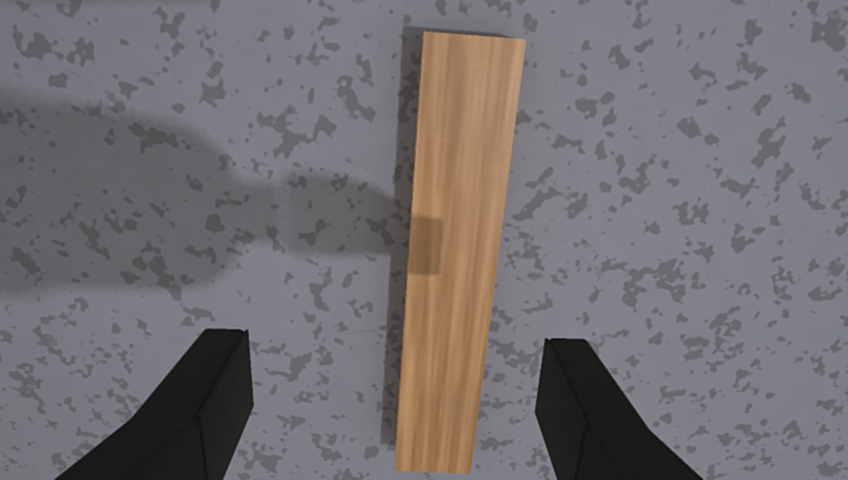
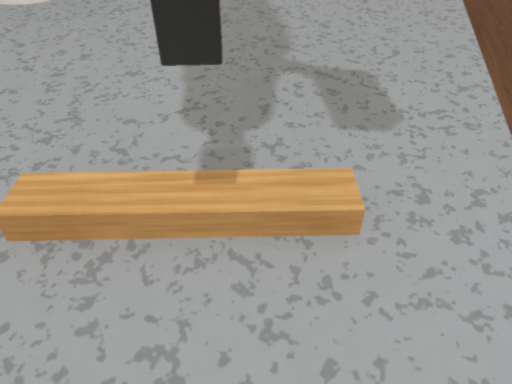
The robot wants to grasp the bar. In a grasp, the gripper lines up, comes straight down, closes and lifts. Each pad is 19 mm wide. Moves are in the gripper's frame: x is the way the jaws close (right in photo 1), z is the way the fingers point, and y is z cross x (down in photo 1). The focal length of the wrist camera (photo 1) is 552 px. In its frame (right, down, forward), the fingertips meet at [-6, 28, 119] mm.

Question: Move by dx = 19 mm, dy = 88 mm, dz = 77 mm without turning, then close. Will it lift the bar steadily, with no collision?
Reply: Yes
